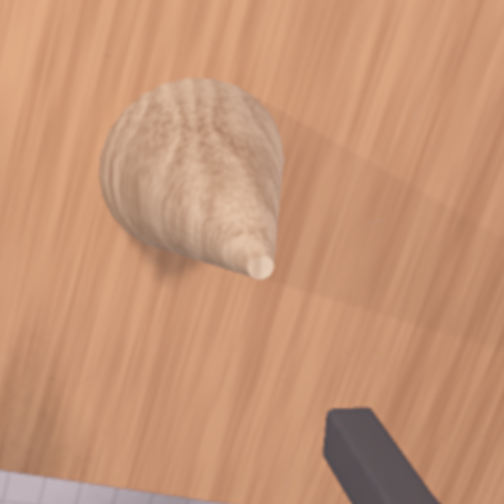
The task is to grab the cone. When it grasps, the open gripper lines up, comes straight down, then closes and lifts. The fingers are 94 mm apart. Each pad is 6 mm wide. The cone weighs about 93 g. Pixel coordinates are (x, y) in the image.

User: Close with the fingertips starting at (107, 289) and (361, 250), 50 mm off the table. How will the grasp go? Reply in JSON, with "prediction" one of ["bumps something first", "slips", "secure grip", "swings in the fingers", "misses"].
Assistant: {"prediction": "slips"}
